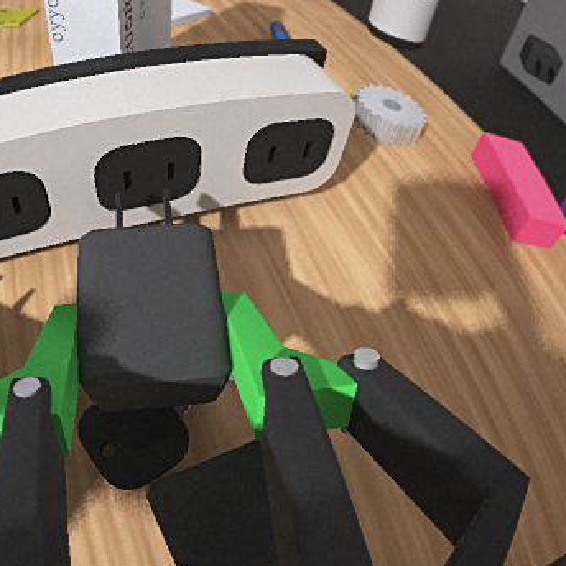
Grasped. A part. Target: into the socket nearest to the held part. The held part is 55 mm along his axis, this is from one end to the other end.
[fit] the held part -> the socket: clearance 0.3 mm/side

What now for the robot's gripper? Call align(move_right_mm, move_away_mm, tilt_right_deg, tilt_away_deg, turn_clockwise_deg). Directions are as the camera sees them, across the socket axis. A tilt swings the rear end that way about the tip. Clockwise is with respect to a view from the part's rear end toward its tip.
align(3.8, 1.1, 13, -4, 1)
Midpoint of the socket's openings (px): (149, 175)
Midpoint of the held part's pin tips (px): (142, 195)
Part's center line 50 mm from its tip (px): (155, 376)
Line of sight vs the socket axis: 43°
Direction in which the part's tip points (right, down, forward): [-0.11, -0.90, 0.43]
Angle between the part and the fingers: 39°
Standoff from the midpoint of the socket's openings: 7.6 mm
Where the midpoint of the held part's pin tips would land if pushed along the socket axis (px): (136, 178)
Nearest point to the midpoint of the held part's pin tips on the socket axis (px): (156, 193)
